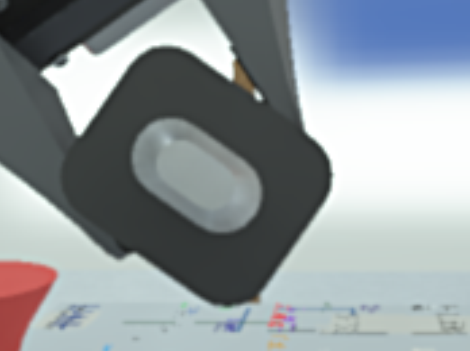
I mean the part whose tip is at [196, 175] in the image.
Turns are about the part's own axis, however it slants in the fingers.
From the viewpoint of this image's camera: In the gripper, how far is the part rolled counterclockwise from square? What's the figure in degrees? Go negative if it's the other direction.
+21
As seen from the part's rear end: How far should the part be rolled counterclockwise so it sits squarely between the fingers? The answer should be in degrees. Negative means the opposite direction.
+21
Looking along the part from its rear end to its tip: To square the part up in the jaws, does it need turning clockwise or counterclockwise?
Counterclockwise
